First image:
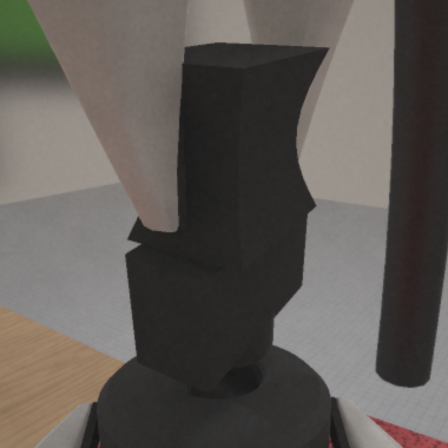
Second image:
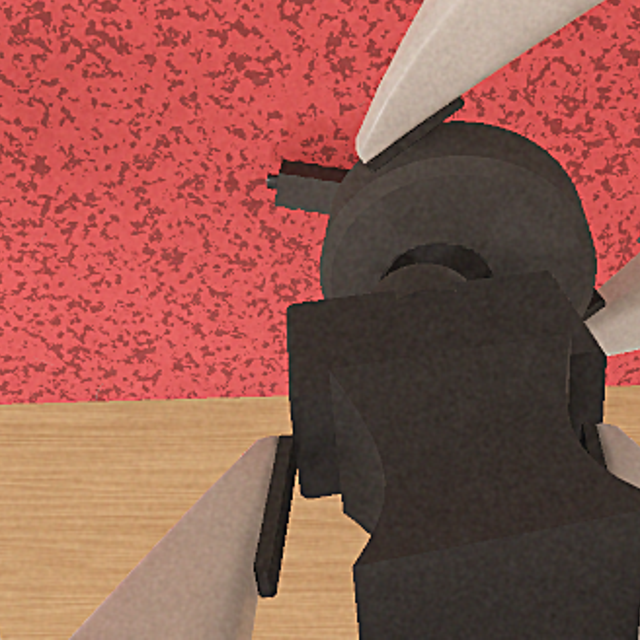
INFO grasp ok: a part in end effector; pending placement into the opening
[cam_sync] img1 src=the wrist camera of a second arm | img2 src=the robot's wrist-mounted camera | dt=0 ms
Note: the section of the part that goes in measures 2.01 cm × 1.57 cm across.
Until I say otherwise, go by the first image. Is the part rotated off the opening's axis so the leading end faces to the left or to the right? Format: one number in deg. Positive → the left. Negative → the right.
0
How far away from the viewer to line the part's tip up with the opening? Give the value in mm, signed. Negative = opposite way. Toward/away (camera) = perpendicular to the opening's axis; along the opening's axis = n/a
-2.5
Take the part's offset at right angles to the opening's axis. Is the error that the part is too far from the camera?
Yes
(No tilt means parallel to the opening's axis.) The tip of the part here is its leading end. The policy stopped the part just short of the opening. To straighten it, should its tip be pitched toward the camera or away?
Its tip should be pitched toward the camera.
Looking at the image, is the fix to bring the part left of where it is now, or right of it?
The fix is to bring it left.
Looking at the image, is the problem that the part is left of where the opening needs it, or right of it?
It's right of it.
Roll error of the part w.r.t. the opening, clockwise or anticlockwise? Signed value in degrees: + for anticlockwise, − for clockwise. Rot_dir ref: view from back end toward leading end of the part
-32
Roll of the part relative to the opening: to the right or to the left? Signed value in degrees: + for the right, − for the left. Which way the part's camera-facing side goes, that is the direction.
-32
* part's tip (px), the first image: [229, 340]
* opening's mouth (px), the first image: [218, 372]
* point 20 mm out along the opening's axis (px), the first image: [217, 289]
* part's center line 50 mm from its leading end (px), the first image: [228, 119]
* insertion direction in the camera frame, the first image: [0.00, 0.97, 0.25]
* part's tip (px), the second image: [419, 312]
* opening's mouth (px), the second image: [439, 292]
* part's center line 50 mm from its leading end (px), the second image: [492, 537]
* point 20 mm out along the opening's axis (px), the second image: [440, 369]
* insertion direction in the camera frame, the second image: [-0.03, -0.48, 0.87]
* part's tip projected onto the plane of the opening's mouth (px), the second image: [419, 288]
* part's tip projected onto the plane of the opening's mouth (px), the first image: [229, 367]
